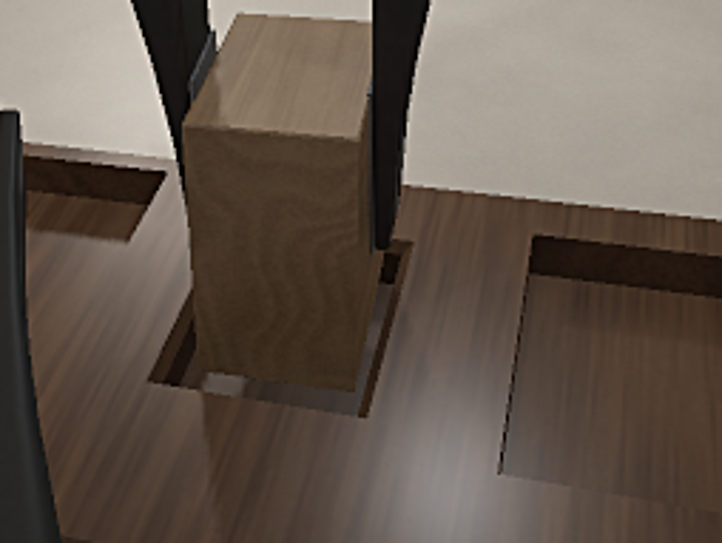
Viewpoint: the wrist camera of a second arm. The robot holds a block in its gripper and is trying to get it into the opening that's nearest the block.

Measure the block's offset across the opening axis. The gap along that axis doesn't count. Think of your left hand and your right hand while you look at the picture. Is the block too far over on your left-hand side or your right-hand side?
It's too far over on the right-hand side.
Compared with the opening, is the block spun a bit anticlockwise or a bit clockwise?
anticlockwise
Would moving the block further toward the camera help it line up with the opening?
No
